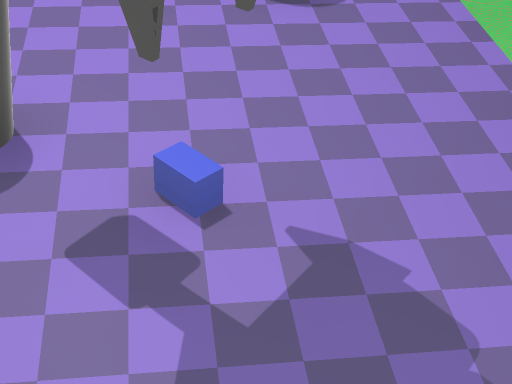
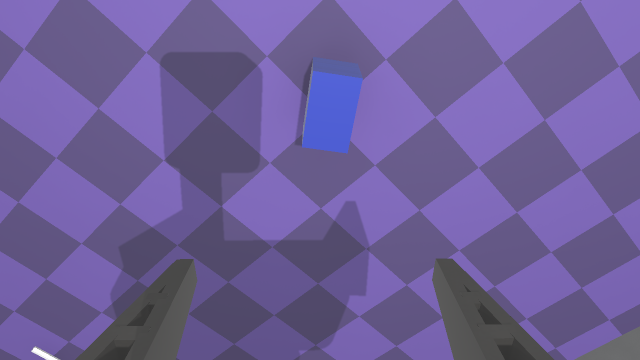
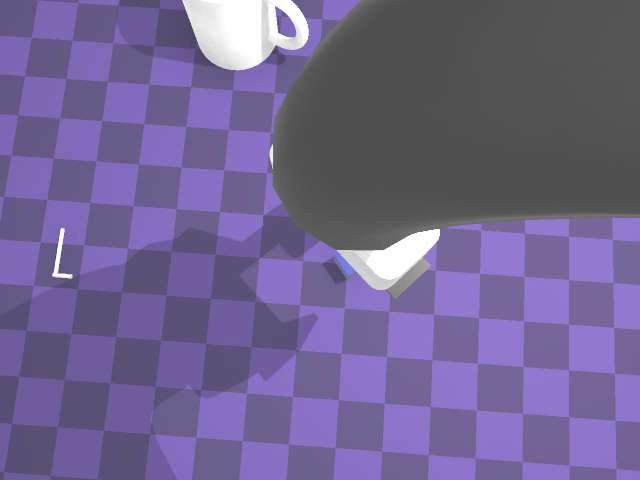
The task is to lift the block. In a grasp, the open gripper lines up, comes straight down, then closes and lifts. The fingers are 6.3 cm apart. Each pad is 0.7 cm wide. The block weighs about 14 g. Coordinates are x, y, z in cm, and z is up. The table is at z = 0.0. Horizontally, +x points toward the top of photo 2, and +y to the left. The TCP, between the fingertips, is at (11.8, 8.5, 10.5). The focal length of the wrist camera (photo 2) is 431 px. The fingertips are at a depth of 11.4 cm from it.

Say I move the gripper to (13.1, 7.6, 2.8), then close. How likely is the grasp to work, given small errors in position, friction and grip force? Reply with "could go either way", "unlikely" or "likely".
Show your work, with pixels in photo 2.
Open fingertips: (260, 116) and (415, 116)
Their height above the table: 2.8 cm
Way in: clear.
Between the pads: nothing. They close 0.4 cm short of it.
Answer: unlikely
